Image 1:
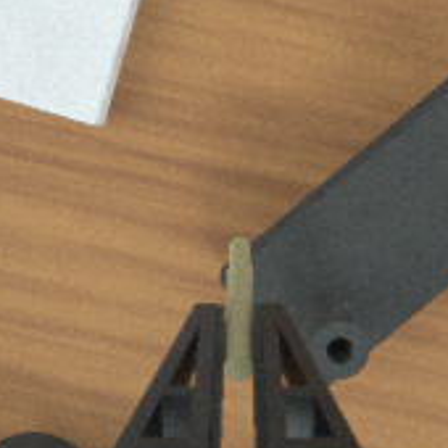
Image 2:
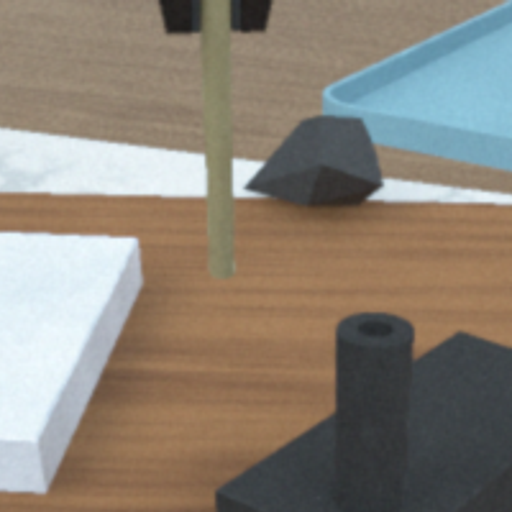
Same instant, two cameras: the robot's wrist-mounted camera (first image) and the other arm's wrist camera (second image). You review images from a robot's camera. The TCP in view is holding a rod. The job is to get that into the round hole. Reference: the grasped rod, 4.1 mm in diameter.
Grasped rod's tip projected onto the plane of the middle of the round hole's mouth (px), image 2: [222, 281]
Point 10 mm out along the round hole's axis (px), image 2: [377, 264]
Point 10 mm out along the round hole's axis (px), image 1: [345, 364]
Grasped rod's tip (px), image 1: [240, 246]
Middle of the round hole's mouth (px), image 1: [340, 350]
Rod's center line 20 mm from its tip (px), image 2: [218, 152]
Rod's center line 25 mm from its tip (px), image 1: [239, 293]
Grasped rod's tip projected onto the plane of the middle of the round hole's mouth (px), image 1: [240, 245]
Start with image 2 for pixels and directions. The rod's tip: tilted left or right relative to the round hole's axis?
Left
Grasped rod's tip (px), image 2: [222, 271]
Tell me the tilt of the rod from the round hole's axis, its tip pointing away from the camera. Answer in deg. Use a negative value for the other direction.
10
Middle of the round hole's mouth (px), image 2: [375, 329]
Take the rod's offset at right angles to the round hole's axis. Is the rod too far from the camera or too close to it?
Too far from the camera, by 16.8 mm.
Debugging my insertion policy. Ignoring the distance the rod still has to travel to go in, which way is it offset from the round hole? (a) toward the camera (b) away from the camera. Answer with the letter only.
b
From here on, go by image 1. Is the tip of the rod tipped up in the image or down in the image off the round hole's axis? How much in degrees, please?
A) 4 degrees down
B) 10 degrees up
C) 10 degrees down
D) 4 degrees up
B
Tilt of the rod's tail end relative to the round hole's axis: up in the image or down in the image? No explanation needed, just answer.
Down
